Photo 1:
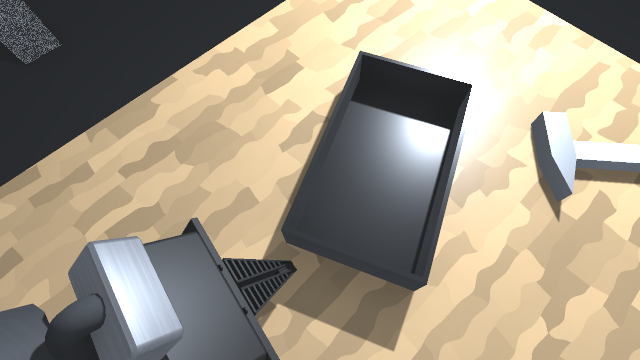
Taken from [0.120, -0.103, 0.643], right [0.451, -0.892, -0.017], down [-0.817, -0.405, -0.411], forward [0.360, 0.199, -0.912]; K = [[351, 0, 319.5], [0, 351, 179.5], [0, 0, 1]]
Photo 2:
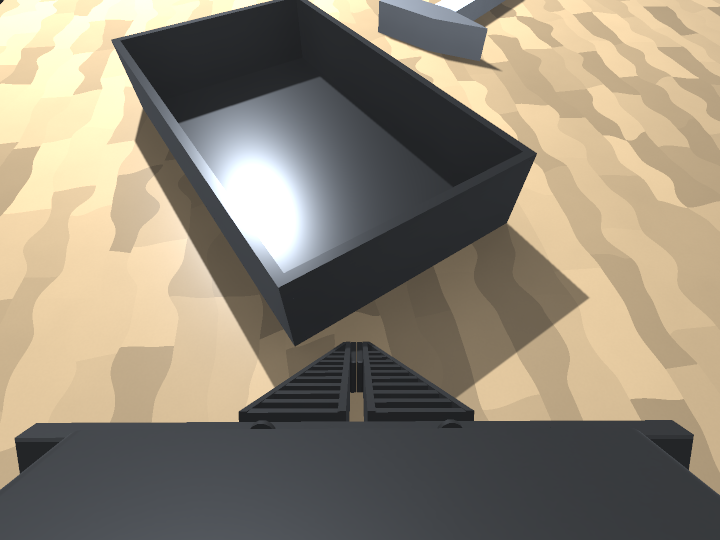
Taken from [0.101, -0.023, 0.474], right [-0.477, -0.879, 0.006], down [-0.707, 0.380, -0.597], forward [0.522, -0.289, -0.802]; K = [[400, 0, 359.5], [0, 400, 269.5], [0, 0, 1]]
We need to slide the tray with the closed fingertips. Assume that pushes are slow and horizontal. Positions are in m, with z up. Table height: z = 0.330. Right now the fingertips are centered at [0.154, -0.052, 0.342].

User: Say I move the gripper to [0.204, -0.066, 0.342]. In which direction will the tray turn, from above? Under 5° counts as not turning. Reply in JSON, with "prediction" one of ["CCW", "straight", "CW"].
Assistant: {"prediction": "straight"}

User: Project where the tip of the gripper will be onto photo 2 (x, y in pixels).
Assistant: [329, 246]

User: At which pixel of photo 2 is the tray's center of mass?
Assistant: [298, 137]
